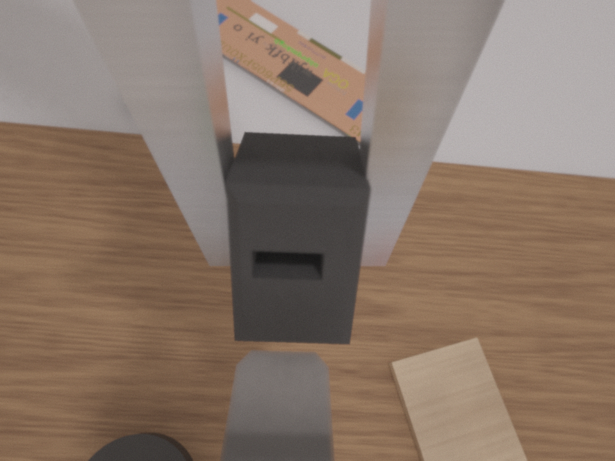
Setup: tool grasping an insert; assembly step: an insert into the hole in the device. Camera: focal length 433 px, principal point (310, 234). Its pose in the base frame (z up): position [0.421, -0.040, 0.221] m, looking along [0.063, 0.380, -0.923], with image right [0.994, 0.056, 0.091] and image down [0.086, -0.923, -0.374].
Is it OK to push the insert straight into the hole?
Yes. It's lined up and straight, so slide it straight in.

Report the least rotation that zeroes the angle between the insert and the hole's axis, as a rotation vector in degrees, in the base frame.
[0, 0, 0]

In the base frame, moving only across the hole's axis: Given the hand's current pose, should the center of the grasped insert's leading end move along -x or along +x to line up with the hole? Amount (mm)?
-x, 0.2 mm

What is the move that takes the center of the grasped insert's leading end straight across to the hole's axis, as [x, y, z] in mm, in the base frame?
[-0.2, 0.1, 0.2]
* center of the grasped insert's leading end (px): (283, 360)
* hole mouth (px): (287, 265)
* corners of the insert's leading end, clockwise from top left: (251, 350), (315, 352), (314, 370), (251, 368)
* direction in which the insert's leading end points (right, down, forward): [-0.01, -0.53, 0.85]
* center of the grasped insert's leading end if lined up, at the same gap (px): (282, 359)
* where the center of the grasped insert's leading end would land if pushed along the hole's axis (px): (288, 266)
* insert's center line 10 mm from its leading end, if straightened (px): (279, 431)
